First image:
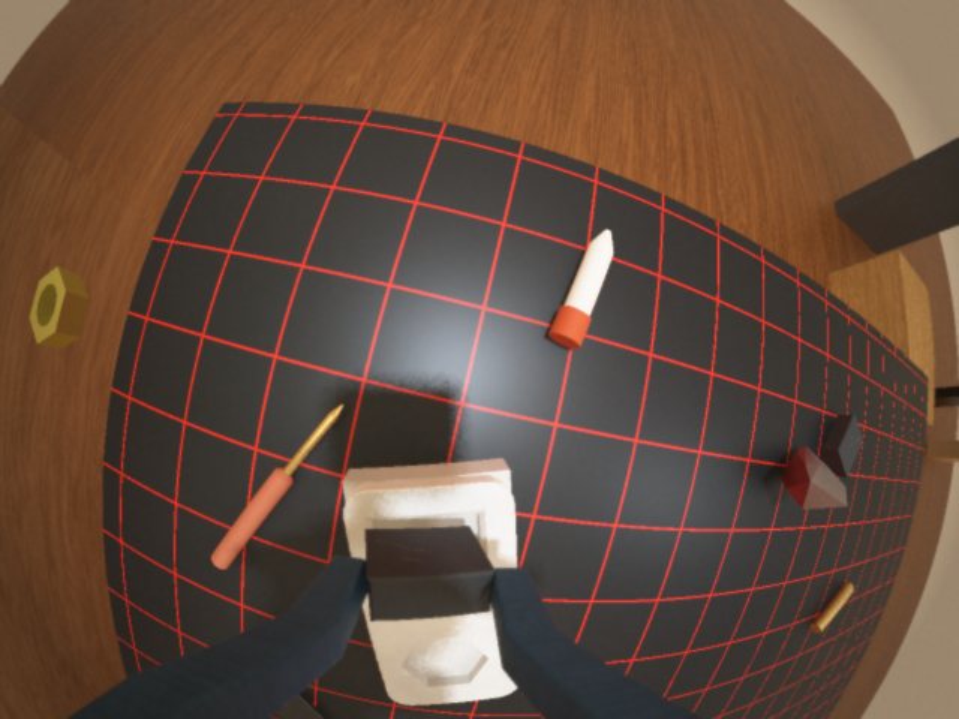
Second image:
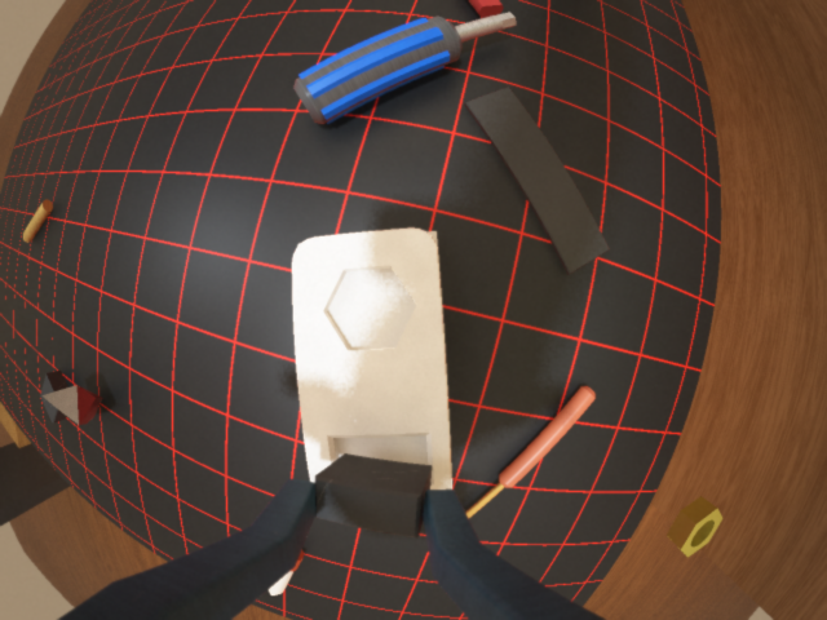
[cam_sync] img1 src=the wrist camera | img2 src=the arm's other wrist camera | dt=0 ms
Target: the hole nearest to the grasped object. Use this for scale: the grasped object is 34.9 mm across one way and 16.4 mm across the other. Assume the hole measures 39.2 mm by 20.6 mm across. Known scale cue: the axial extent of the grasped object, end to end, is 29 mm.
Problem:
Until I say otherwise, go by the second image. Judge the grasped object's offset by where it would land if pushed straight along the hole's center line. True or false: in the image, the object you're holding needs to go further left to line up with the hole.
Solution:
True
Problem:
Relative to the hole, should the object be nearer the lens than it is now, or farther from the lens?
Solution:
Nearer
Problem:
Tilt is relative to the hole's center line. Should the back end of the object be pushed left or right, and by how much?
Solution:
Right, 9.3°
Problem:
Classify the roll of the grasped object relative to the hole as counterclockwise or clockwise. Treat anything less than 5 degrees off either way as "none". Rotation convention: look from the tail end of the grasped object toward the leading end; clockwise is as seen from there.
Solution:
clockwise
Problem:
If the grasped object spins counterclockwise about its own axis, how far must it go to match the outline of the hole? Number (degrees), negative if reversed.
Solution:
7.0
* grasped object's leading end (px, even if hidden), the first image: (417, 546)
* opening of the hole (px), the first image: (427, 544)
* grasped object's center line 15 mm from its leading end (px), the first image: (424, 571)
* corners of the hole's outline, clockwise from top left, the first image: (370, 522), (479, 515), (483, 562), (378, 570)
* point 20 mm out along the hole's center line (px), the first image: (428, 573)
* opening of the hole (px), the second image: (380, 461)
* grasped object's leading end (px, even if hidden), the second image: (386, 478)
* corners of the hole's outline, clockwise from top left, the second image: (332, 439), (426, 437), (429, 481), (338, 482)
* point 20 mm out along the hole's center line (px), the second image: (373, 482)
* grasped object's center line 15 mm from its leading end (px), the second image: (376, 492)
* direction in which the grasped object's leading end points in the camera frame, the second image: [0.17, 0.13, 0.98]
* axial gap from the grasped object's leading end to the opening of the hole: 8.1 mm
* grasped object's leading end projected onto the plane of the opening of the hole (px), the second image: (388, 469)
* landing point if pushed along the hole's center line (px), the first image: (417, 536)
